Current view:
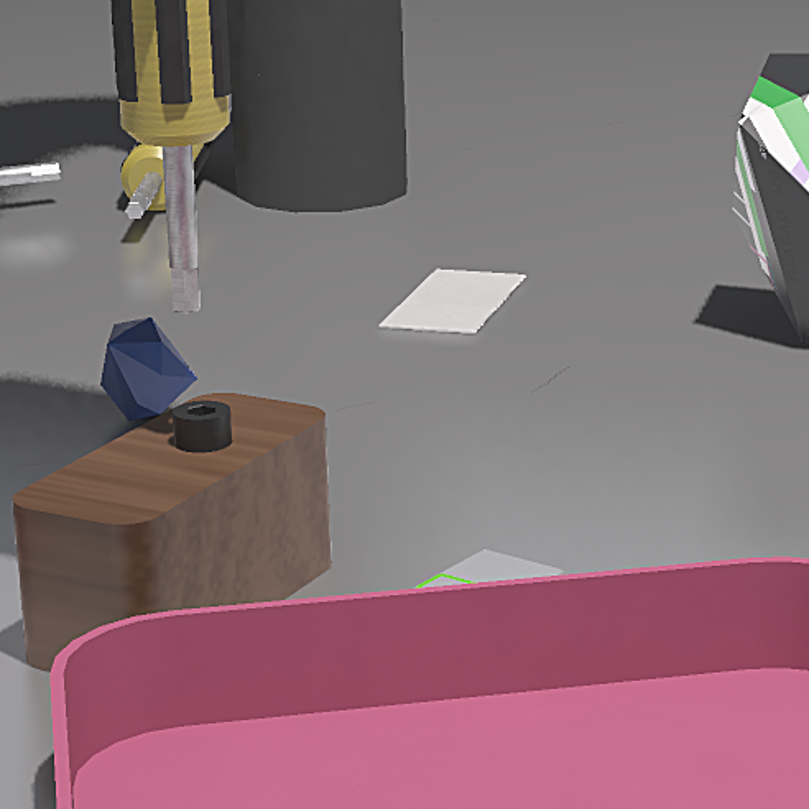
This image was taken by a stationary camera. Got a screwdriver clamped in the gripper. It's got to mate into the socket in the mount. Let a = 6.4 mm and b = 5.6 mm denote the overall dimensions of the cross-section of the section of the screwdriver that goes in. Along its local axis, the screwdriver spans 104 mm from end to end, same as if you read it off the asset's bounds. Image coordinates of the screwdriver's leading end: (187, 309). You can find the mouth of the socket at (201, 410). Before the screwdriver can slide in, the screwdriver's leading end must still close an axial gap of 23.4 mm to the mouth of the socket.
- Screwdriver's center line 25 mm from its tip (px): (180, 198)
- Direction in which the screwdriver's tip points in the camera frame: [0.00, 0.94, 0.34]
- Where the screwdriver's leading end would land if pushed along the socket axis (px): (193, 410)
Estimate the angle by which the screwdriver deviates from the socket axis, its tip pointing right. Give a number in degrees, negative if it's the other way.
0
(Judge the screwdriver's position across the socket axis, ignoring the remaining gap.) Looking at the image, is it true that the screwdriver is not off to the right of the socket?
Yes
